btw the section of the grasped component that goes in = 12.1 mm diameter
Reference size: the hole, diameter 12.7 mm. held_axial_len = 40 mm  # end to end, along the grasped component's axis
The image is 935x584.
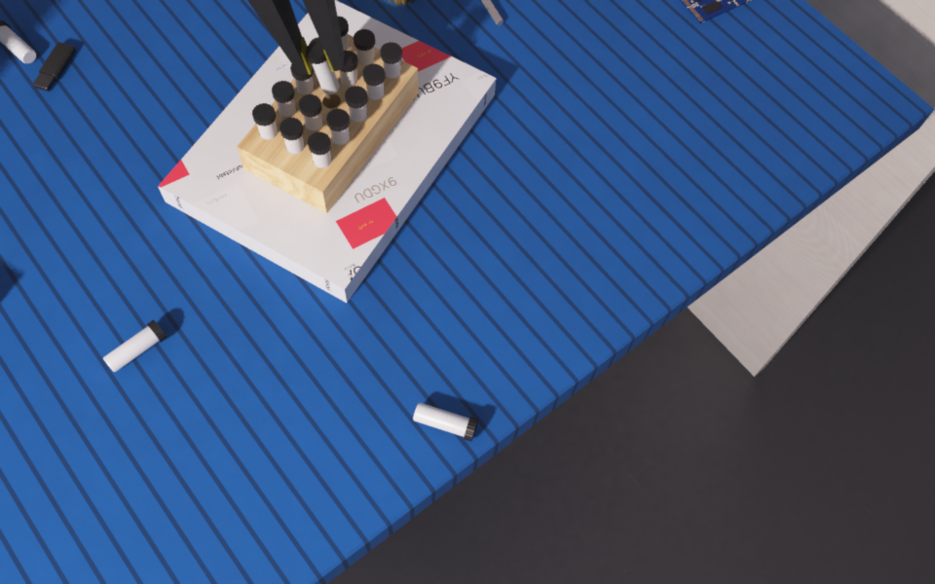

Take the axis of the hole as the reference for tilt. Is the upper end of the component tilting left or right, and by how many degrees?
Left, 9 degrees
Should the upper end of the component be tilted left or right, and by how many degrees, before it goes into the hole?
Right, 9 degrees
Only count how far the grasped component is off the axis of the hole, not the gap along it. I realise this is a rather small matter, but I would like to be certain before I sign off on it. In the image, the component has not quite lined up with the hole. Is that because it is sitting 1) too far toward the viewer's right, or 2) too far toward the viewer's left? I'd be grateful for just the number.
1
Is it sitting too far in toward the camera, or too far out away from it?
Too far out away from it
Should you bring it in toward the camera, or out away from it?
In toward the camera
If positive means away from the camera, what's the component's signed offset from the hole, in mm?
+3.7 mm
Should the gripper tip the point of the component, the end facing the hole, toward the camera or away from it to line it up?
Away from it
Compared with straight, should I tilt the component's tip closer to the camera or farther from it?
Farther from the camera.
